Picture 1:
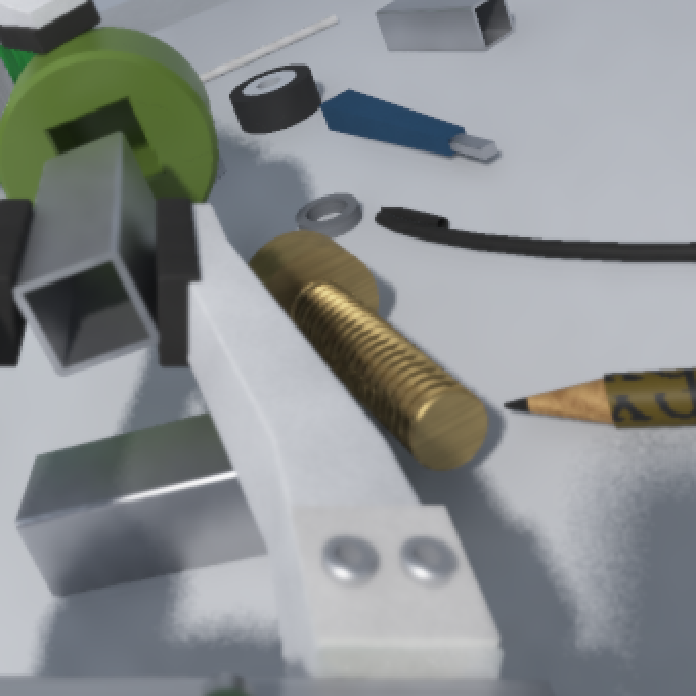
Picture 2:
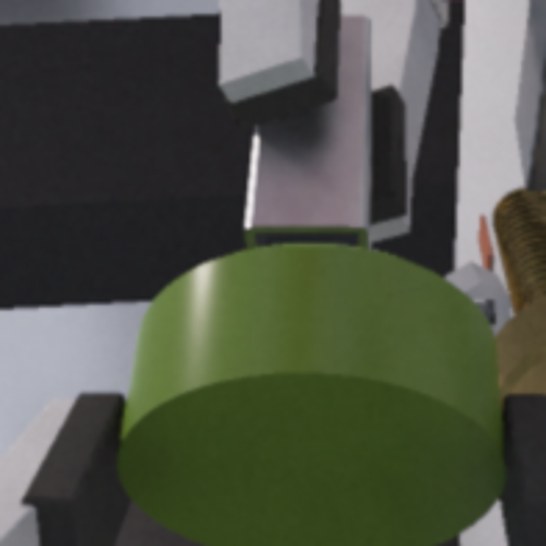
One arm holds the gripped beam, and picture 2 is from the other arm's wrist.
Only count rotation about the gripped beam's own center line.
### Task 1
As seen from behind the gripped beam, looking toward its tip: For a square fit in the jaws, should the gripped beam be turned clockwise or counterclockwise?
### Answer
clockwise
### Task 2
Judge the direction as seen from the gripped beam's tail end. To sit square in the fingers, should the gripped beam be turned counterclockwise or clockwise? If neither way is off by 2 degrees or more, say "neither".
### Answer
clockwise
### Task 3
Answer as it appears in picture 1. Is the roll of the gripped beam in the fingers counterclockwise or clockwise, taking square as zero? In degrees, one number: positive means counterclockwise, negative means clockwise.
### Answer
+23
